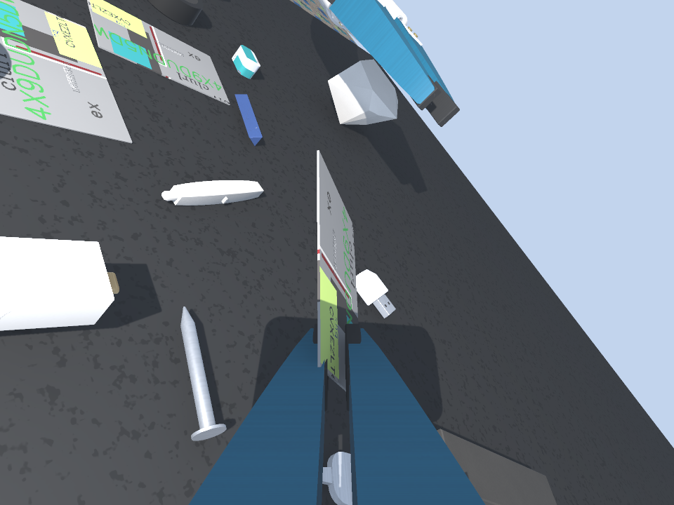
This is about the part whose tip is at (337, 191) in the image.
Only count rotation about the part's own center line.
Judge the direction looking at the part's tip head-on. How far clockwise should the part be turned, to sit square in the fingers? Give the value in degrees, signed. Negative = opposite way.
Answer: -16
